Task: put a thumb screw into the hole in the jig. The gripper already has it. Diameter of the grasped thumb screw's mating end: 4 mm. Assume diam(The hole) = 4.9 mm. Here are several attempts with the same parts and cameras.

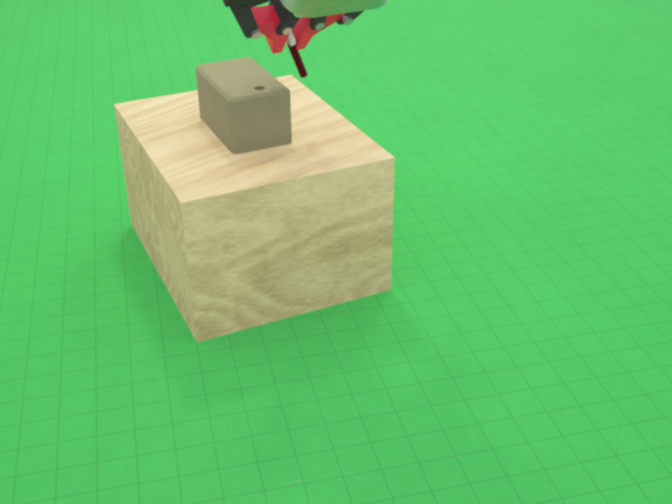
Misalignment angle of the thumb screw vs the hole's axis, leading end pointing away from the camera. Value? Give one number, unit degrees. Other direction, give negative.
10
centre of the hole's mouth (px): x=259, y=87
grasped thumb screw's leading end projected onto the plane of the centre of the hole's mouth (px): x=304, y=77

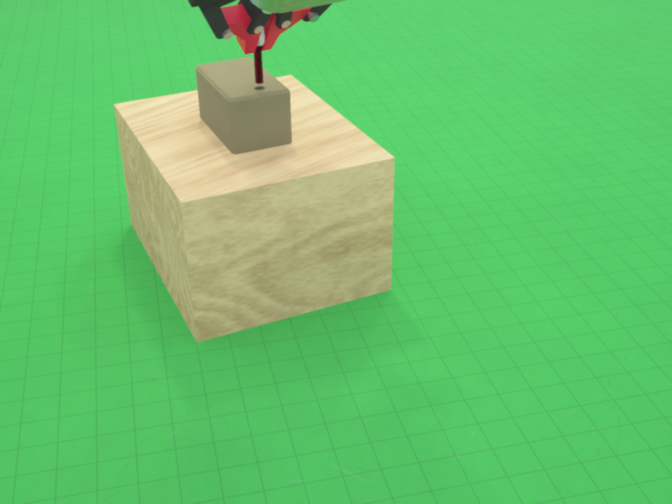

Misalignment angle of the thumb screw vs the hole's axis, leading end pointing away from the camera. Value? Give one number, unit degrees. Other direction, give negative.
0
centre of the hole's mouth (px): x=259, y=87
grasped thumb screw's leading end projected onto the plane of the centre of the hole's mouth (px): x=259, y=87

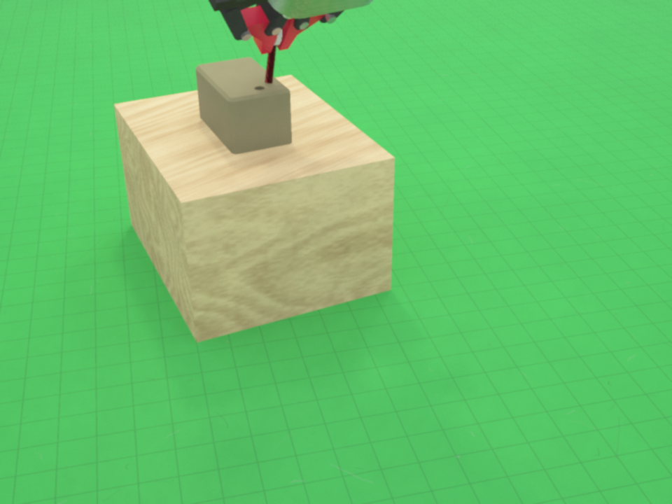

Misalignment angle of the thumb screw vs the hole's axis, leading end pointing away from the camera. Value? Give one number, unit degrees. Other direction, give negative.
-6
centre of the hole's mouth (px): x=259, y=87
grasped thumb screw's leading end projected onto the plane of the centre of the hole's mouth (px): x=268, y=83

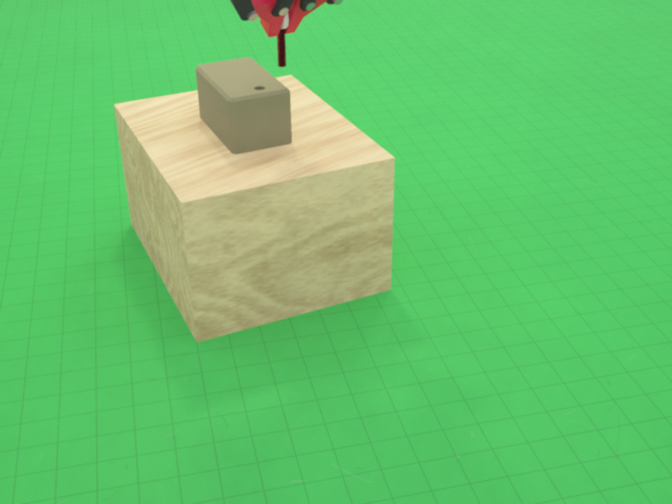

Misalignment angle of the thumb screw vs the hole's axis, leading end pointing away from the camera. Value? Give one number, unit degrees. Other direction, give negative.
1
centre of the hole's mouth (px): x=259, y=87
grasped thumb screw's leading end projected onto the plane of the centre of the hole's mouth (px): x=282, y=85
